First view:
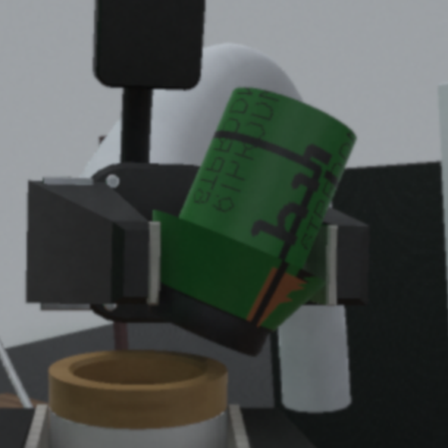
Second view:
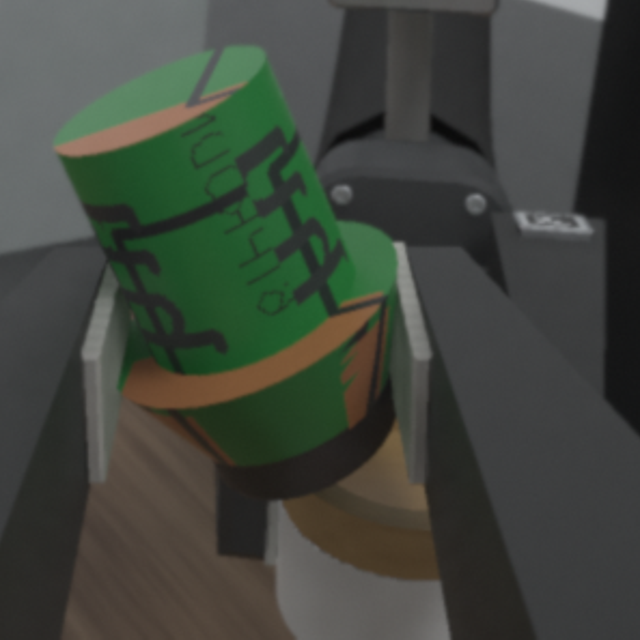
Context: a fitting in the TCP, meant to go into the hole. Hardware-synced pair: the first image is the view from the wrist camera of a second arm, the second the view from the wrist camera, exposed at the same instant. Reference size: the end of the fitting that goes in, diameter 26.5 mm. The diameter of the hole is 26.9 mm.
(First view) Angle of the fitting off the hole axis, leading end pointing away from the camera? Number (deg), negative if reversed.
-5

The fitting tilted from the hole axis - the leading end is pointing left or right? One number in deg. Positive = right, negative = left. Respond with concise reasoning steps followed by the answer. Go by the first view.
Leading end at [201, 333]
50 mm back along its center line: [290, 122]
If it were straight, that would be at [202, 101]
The difference has a component of 90.2 px right
At about 4.64 px/mm, that's 90.2 / 4.64 = 19.4 mm
Its tail end leans asin(19.4 / 50) = 23° that way, so its leading end points left
Final answer: -23

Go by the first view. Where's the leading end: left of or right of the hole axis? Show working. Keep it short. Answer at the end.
Leading end at [201, 333], hole at [138, 367]
Gap along the axis ≈ 5.7 mm
Pushed straight in, it lands at [201, 358]
Its miss has a component of 63.6 px right
Scale that way ≈ 4.71 px/mm
Offset = 63.6 / 4.71 = 13.5 mm
Final answer: Right

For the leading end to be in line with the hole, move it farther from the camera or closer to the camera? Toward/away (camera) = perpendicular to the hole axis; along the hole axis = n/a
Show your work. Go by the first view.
The first view: leading end at [201, 333], hole at [138, 367]
The second view: leading end at [309, 433], hole at [410, 444]
Let g be the gap along the axis, d the offset away from the first view's camera, and s the offset to the right in the first view
s ≈ 13.5 mm
In the first view it looks 7.4 mm out along the axis: 0.97 g + 0.22 d - 0.01 s = 7.4
In the second view it looks 0.0 mm out along the axis: 0.84 g - 0.54 d = 0.0
Solving: g = 5.7 mm, d = 8.9 mm
Final answer: Closer
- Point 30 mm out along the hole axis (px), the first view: [138, 222]
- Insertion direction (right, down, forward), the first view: [0.00, 1.00, 0.05]
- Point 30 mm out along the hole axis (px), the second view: [421, 247]
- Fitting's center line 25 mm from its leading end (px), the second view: [239, 275]
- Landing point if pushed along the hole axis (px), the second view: [308, 470]

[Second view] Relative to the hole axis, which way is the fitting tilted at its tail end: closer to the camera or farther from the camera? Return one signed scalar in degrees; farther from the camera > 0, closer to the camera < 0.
-4

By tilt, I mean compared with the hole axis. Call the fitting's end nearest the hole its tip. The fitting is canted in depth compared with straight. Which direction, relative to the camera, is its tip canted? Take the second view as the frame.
Away from the camera

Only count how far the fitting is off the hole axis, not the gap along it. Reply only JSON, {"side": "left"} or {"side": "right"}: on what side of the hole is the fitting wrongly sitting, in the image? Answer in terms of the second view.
{"side": "left"}
